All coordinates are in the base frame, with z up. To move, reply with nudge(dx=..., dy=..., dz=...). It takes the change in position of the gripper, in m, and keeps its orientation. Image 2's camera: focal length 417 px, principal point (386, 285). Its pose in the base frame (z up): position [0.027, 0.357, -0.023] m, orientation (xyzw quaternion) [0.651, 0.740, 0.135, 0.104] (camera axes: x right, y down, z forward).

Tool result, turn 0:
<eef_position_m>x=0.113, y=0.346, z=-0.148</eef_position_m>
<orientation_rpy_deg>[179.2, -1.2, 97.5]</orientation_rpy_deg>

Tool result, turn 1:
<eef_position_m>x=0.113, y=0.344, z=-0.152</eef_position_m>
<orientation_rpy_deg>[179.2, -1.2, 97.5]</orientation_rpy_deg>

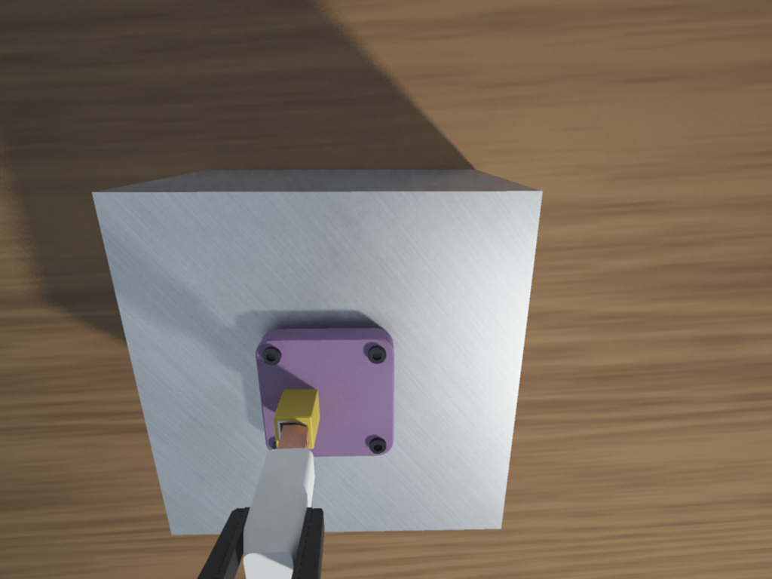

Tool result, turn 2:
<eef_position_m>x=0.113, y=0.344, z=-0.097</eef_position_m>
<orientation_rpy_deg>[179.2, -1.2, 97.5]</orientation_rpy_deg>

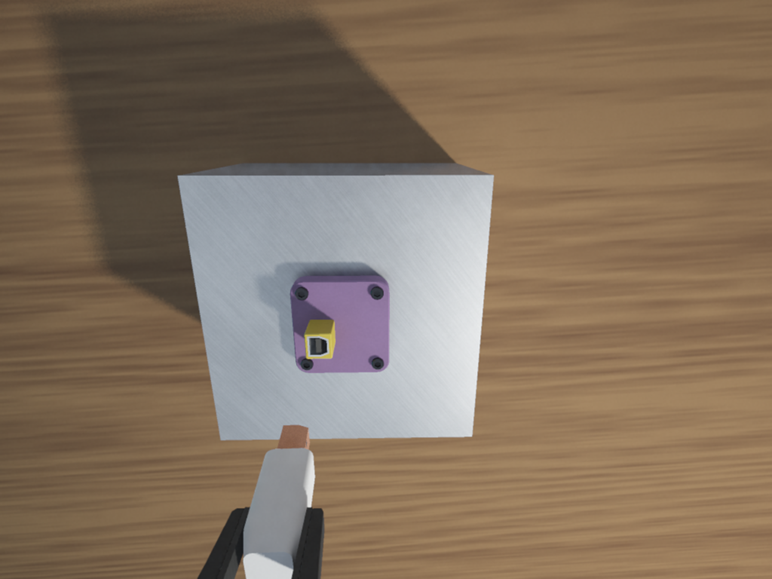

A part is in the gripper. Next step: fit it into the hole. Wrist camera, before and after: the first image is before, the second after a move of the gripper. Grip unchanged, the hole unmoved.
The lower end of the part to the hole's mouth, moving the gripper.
nudge(dx=0.000, dy=-0.001, dz=-0.056)
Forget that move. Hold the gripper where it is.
nudge(dx=0.000, dy=0.000, dz=0.000)
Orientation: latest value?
[179.2, -1.2, 97.5]
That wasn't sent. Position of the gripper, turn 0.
x=0.113, y=0.346, z=-0.148
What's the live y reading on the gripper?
0.344 m
